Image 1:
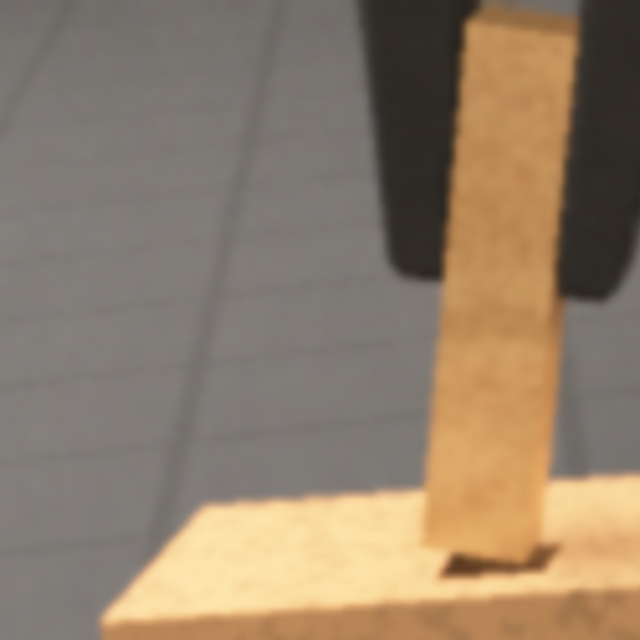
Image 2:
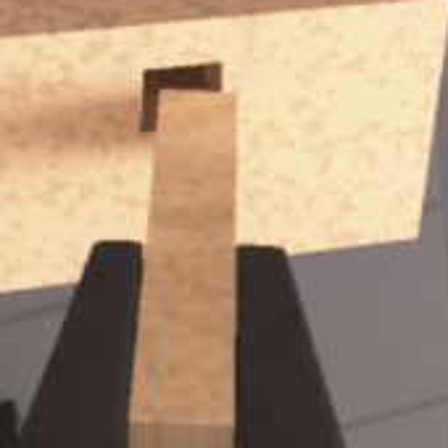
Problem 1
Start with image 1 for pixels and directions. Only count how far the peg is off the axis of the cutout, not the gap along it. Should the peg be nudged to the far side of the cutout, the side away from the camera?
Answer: No
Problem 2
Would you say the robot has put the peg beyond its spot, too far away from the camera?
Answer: Yes
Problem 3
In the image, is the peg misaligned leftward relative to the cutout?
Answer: Yes
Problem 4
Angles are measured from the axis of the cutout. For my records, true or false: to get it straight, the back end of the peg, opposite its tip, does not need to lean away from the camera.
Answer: False
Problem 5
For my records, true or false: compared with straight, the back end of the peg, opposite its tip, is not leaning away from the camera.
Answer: True
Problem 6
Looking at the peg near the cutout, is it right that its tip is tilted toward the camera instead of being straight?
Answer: No
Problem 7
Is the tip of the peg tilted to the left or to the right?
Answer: The tip is tilted to the left.
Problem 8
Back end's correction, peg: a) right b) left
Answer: b
